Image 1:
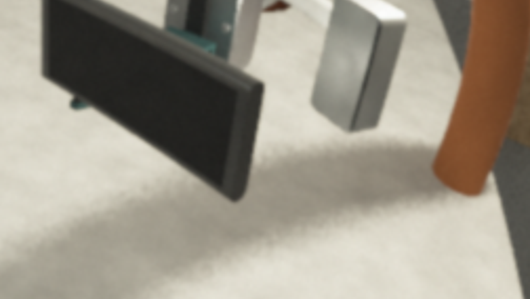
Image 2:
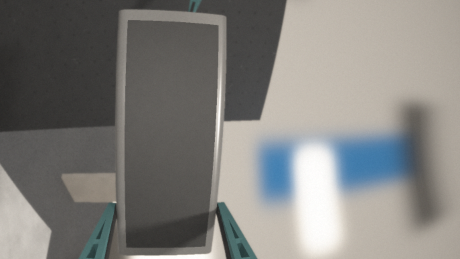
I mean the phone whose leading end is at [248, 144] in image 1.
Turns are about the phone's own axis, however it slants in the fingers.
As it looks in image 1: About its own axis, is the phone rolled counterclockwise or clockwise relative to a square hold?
counterclockwise
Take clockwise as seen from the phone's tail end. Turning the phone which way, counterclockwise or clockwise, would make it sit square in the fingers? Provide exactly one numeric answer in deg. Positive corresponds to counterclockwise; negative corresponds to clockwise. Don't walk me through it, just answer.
4
